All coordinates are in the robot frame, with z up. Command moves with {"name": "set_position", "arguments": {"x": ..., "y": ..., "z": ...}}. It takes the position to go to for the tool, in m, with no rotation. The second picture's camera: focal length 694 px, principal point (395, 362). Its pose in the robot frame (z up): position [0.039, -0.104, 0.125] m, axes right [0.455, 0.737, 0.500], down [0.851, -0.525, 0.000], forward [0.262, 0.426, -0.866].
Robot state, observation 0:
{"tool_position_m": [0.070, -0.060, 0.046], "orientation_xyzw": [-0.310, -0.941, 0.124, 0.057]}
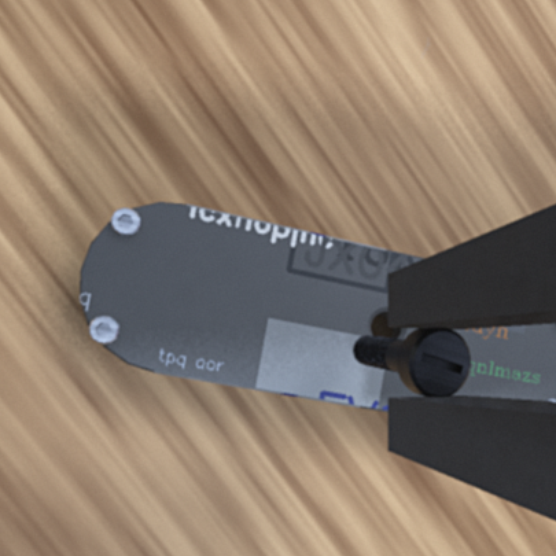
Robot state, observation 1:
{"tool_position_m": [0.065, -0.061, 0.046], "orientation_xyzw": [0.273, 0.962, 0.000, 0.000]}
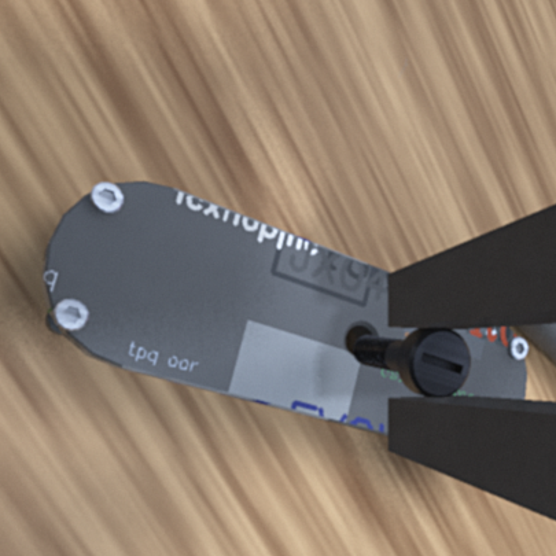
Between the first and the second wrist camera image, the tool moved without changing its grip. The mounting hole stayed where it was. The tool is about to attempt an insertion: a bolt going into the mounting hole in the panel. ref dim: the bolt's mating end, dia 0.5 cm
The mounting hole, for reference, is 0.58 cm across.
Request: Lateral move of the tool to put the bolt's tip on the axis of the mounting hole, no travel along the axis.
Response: {"name": "set_position", "arguments": {"x": 0.066, "y": -0.056, "z": 0.046}}
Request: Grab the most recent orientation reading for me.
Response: [0.273, 0.962, 0.000, 0.000]
